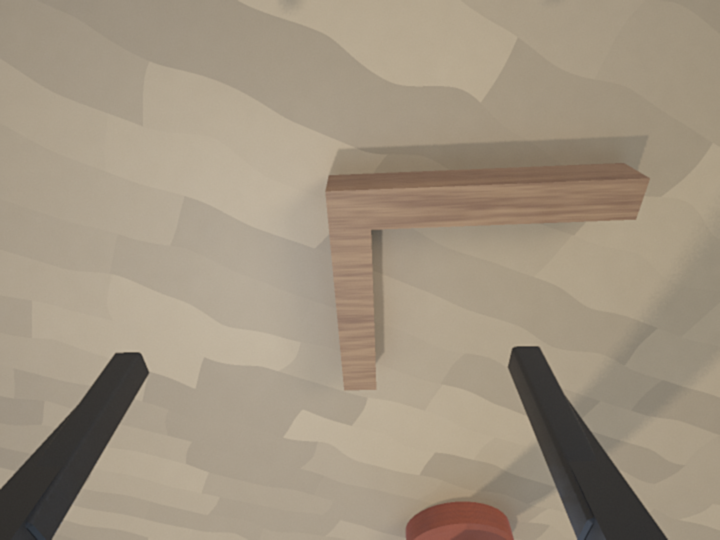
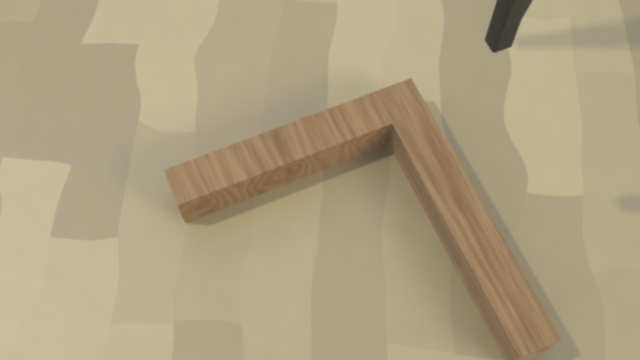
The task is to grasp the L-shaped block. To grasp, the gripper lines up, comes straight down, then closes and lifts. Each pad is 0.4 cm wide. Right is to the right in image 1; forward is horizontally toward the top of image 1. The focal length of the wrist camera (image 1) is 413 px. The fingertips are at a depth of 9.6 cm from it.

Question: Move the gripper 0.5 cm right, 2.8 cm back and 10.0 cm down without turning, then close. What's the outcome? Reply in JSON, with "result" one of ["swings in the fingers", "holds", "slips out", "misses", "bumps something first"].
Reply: {"result": "holds"}

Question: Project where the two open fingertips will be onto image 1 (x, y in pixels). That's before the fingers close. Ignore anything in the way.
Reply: (266, 252) and (444, 249)

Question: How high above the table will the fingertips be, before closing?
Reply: 1.5 cm

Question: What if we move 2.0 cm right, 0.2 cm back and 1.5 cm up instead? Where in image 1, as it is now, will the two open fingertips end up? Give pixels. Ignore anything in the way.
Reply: (214, 419) and (628, 414)

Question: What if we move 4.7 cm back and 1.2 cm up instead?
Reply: (175, 519) and (487, 517)

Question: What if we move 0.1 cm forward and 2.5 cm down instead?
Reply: (183, 295) and (483, 290)

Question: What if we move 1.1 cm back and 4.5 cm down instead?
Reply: (214, 290) and (462, 286)

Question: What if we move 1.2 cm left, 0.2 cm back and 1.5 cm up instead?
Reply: (60, 421) and (469, 416)

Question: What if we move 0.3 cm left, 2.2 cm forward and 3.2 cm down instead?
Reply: (167, 218) and (477, 211)

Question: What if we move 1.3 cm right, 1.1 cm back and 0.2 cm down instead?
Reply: (215, 386) and (551, 382)
